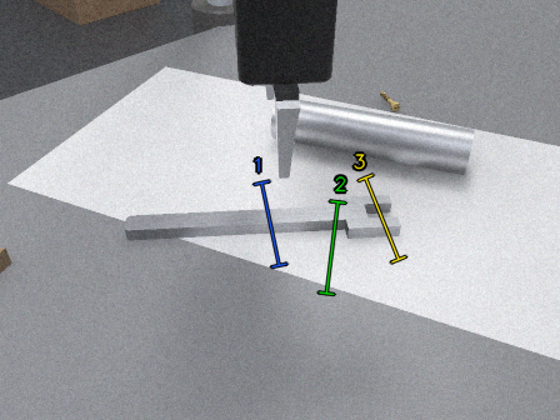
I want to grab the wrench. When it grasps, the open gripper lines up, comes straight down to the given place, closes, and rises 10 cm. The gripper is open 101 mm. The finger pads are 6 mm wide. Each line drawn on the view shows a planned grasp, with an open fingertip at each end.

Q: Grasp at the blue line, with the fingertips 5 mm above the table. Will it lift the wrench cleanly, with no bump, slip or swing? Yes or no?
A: Yes
